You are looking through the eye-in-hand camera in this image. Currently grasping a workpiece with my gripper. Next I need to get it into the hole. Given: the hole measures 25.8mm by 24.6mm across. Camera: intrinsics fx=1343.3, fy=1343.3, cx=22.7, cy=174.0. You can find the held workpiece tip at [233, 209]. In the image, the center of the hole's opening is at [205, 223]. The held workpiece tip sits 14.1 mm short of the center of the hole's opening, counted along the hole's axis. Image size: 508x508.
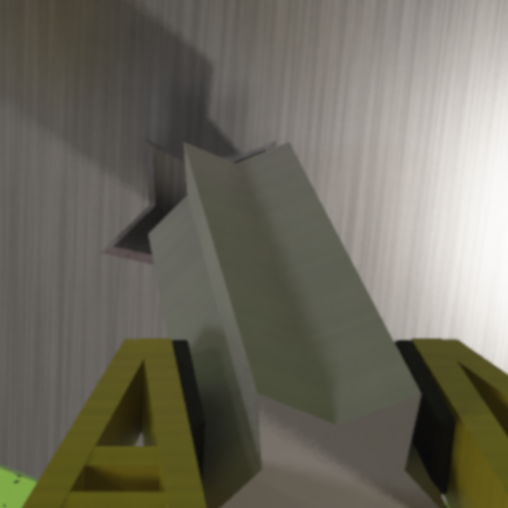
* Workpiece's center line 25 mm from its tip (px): [261, 290]
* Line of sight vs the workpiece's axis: 23 degrees
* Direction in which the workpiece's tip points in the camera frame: [0.02, -0.34, 0.94]
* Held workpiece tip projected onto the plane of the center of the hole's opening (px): [220, 173]
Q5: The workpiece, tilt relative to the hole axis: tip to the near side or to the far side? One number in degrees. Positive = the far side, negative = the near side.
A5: -1
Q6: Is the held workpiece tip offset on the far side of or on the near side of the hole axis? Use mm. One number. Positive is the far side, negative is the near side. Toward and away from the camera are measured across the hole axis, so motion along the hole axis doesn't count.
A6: -7
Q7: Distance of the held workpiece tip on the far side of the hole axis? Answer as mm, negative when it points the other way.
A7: -7
